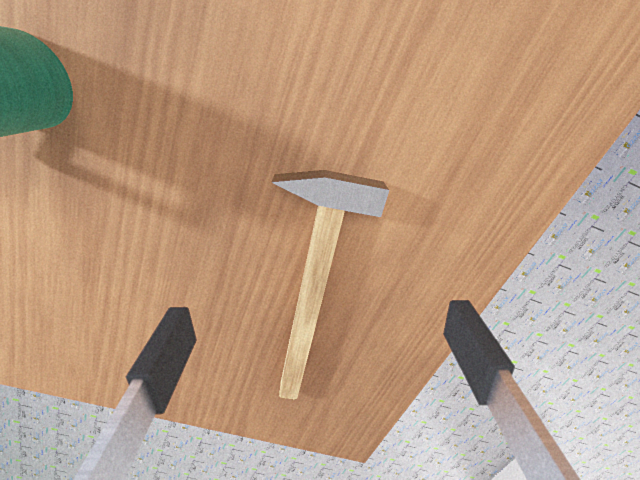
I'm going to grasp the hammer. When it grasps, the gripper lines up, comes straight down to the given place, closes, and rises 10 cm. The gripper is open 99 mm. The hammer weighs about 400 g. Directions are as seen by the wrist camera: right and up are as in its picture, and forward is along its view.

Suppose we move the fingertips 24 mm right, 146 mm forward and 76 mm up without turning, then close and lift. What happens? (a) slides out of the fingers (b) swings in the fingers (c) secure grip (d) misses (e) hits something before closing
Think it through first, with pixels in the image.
Open fingertips: (289, 188) and (406, 186)
Their height above the table: 11 mm
Way in: a finger hits the hammer at (287, 184).
Answer: e

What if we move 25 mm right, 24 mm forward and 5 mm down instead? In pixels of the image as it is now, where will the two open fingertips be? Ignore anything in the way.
(266, 320) and (477, 315)

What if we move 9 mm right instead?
(216, 324) and (468, 317)

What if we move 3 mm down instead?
(193, 330) and (445, 324)

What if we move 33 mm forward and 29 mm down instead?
(219, 365) and (419, 360)
